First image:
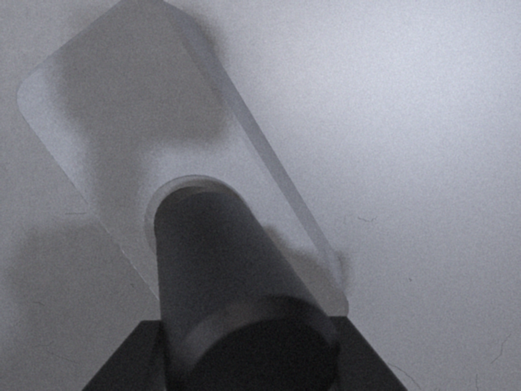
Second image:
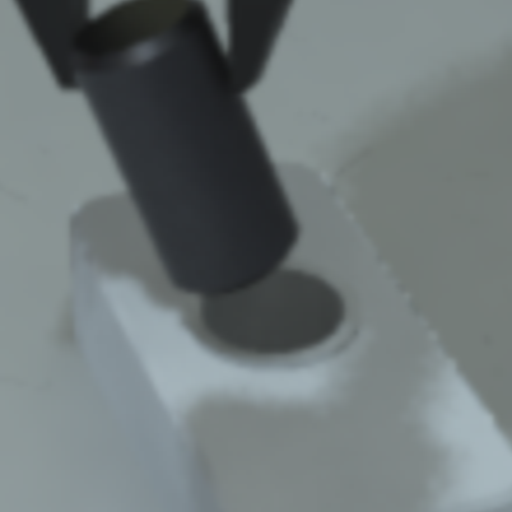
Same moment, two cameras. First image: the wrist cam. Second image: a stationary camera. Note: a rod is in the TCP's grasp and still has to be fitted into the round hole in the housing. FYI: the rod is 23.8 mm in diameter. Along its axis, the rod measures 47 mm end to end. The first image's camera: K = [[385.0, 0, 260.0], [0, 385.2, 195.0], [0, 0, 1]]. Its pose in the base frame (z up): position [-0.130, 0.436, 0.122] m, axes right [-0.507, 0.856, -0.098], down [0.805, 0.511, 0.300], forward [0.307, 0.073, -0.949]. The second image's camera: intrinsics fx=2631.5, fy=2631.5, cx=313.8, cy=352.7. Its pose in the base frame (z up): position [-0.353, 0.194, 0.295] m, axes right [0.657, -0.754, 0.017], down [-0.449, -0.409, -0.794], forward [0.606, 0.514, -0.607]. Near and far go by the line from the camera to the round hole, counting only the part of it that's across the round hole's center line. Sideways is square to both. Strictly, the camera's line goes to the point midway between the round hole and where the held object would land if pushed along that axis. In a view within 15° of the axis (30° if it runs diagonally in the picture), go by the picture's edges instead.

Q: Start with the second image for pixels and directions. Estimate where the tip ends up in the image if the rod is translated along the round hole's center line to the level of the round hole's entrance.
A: (237, 317)
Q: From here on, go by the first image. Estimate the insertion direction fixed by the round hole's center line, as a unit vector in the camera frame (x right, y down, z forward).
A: [0.10, -0.30, 0.95]
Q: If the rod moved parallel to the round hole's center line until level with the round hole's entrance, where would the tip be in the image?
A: (217, 219)
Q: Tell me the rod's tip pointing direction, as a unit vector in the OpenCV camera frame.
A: [-0.28, -0.30, 0.91]
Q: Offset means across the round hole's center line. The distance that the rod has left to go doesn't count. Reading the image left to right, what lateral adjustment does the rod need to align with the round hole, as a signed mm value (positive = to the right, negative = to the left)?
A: -2.8 mm
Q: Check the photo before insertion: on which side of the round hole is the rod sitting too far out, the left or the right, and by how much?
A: The right, 2.8 mm
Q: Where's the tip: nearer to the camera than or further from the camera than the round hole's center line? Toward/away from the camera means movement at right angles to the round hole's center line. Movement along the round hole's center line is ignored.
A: nearer
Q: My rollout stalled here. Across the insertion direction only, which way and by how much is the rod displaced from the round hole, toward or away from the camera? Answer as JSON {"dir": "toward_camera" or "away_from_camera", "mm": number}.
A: {"dir": "toward_camera", "mm": 5.8}
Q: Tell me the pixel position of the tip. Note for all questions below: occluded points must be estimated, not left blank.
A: (207, 237)
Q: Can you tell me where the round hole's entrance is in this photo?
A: (198, 230)
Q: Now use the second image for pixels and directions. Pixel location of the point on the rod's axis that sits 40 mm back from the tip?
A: (147, 57)
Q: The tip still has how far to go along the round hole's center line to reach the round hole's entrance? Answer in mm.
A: 11.9 mm
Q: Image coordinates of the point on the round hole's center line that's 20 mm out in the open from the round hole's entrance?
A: (273, 212)
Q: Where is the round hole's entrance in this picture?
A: (272, 309)
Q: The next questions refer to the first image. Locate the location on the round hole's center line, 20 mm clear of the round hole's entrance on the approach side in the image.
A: (175, 265)
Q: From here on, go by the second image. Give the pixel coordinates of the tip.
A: (237, 260)
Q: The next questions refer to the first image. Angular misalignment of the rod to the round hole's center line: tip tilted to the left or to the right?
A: left
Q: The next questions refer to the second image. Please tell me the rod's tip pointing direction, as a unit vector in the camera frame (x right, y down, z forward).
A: [0.34, 0.79, 0.50]
